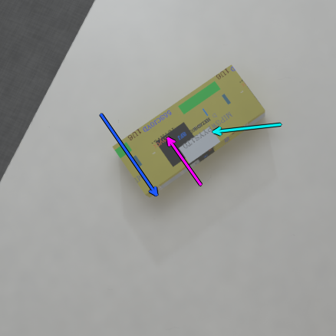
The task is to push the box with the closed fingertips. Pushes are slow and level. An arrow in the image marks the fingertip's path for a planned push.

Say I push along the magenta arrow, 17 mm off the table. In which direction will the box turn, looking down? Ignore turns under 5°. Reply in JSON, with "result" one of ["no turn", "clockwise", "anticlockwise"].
{"result": "clockwise"}
